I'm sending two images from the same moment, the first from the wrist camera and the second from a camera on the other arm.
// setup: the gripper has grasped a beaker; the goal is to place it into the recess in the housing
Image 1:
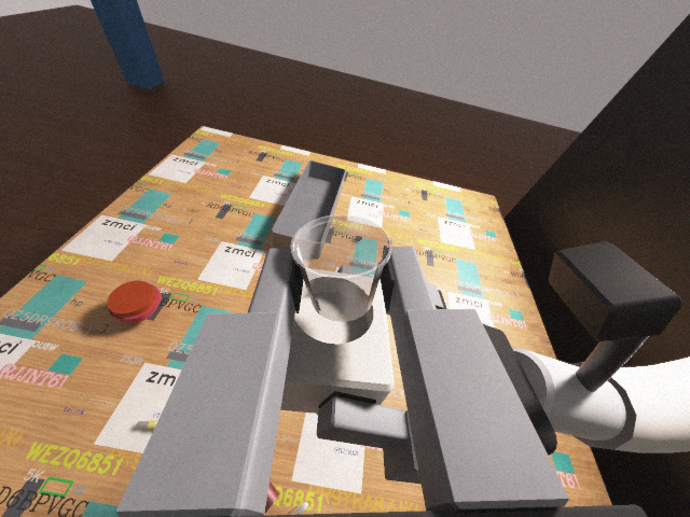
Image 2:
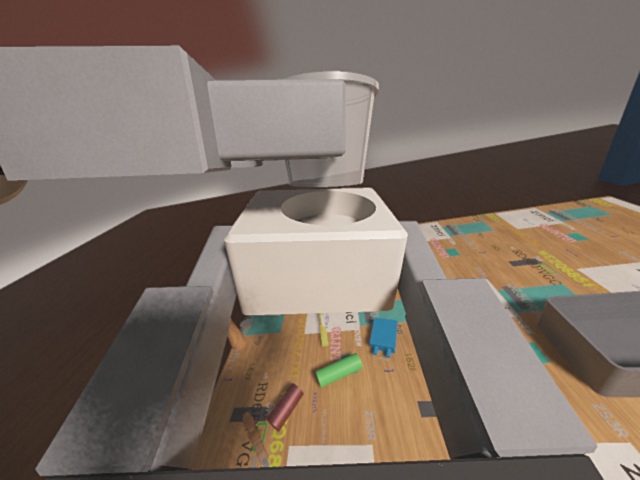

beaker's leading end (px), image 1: (342, 295)
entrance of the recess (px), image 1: (333, 306)
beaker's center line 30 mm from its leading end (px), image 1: (341, 252)
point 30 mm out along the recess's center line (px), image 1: (342, 268)
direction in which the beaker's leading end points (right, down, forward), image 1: [0.00, 0.74, 0.67]
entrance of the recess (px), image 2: (328, 205)
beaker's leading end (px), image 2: (325, 182)
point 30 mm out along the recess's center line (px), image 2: (328, 138)
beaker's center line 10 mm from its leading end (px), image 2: (325, 159)
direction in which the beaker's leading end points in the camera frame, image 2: [0.03, 0.95, 0.32]
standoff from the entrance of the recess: 0.012 m
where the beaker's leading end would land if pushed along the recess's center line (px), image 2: (325, 207)
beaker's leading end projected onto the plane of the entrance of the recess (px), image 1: (338, 308)
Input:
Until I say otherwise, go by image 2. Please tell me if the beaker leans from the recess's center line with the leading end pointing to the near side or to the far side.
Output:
near side
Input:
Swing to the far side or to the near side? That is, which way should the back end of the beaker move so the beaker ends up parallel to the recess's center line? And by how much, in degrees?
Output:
near side, 10°
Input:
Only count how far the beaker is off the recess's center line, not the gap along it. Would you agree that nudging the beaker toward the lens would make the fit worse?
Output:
Yes
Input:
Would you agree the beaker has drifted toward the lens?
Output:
Yes
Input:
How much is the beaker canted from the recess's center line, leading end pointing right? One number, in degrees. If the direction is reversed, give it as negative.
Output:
1
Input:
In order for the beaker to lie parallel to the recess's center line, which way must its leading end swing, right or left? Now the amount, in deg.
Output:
left, 1°
